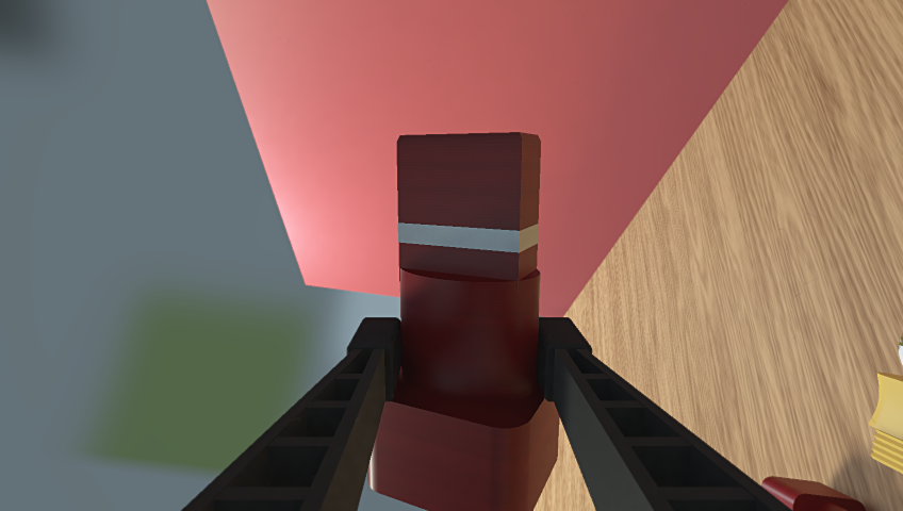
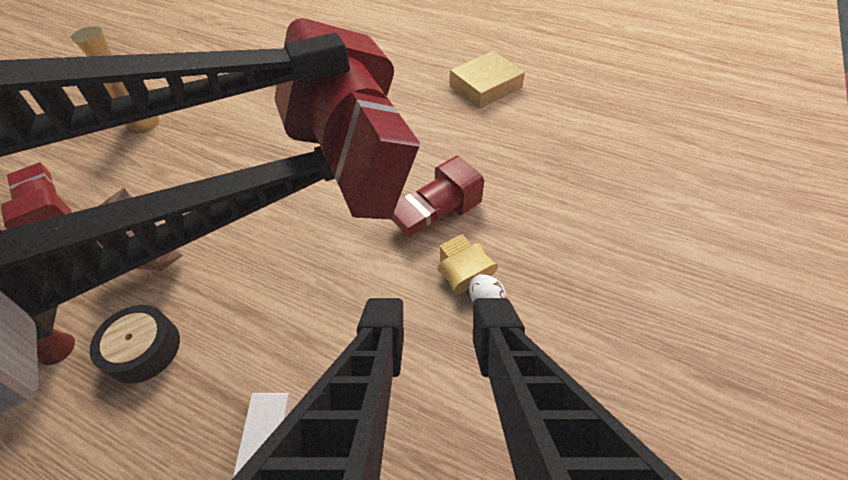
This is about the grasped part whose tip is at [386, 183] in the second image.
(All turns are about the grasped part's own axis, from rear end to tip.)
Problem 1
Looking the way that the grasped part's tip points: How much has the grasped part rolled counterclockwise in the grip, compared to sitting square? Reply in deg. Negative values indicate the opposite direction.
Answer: 26
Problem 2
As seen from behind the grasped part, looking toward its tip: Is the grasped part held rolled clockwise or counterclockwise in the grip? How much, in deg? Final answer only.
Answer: Counterclockwise, 26 deg
